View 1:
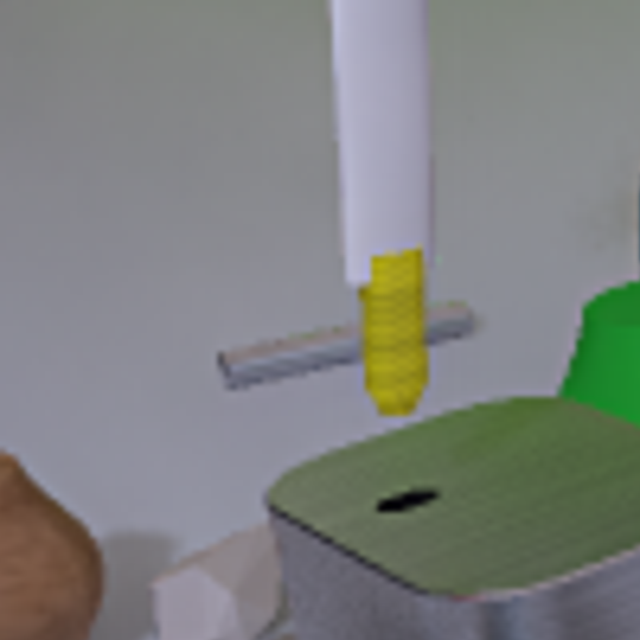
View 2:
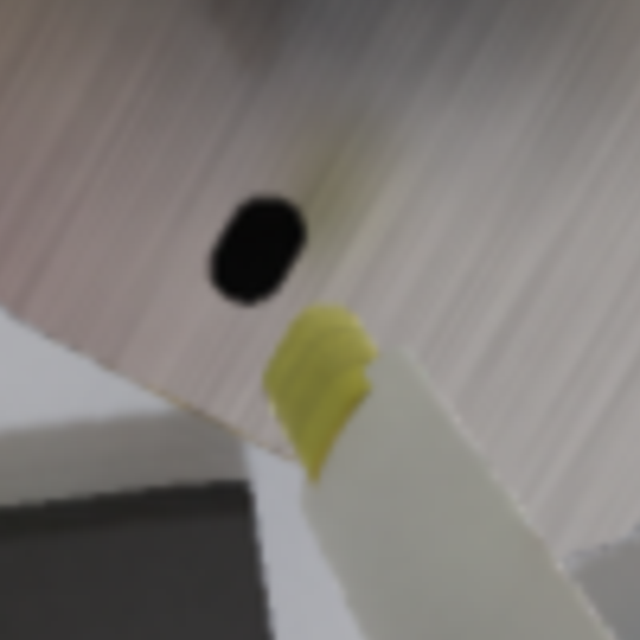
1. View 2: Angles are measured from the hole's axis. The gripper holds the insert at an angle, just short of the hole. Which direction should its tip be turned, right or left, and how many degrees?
Right, 10 degrees
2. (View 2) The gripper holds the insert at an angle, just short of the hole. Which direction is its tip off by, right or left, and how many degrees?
Left, 10 degrees
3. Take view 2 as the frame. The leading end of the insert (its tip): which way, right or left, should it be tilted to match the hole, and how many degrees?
Right, 10°
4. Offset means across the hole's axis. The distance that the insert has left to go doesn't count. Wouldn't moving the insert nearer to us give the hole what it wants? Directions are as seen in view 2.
Yes
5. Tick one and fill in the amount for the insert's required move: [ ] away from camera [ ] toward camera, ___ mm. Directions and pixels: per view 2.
Toward camera, 2.3 mm
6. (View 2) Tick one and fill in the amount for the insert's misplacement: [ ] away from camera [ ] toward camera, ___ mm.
Away from camera, 2.3 mm
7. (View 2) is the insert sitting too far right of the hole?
yes
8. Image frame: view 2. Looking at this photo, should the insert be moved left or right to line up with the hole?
It should be moved left.
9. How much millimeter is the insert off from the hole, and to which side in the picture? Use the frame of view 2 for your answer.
3.0 mm to the right
